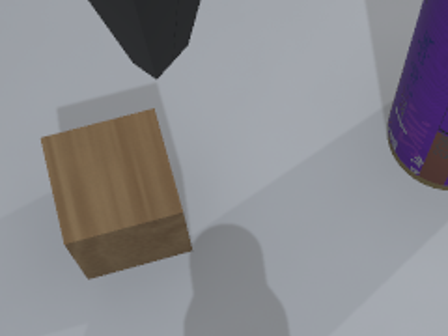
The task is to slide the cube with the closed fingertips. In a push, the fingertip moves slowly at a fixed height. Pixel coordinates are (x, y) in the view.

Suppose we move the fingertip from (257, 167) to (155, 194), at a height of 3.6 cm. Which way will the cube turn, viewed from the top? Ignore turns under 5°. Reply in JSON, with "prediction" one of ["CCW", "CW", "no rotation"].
{"prediction": "CW"}
